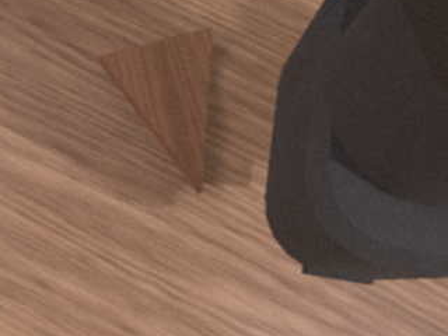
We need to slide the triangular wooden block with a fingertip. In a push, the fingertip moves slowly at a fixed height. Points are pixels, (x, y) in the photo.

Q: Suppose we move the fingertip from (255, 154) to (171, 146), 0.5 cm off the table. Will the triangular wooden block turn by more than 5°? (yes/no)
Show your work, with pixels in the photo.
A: In the photo, it goes mostly left.
The center of mass is at (170, 93).
The push's line passes below the center of mass.
Pushing left, below the center of mass, turns it clockwise.
Answer: yes
